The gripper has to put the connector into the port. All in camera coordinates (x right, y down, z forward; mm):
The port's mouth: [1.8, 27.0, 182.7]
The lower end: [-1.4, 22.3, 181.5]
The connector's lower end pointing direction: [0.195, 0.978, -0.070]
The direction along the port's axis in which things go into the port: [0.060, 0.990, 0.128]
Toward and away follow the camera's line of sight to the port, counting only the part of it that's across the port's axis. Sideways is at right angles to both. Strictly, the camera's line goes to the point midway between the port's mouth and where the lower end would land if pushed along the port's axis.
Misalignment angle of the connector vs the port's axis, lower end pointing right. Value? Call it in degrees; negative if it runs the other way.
8
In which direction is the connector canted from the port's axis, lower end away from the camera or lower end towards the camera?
towards
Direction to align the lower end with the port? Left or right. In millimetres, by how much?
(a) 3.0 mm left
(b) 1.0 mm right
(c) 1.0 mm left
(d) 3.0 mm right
d
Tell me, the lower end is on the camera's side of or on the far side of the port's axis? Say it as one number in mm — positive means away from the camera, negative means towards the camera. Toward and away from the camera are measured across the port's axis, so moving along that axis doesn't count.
-0.6
